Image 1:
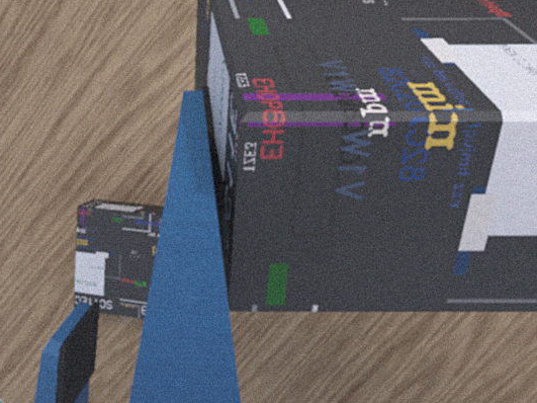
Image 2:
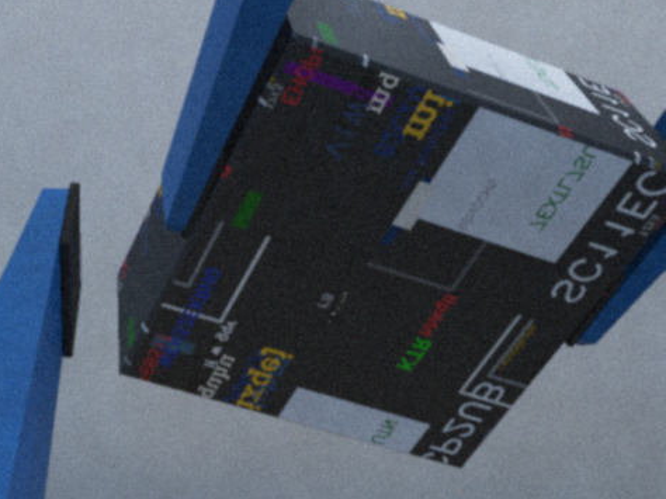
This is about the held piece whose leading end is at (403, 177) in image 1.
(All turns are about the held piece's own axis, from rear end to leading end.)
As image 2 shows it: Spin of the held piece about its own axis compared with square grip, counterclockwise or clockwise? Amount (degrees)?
clockwise, 2°
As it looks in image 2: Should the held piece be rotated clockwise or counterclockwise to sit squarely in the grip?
counterclockwise
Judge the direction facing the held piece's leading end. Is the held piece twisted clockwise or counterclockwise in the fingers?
clockwise
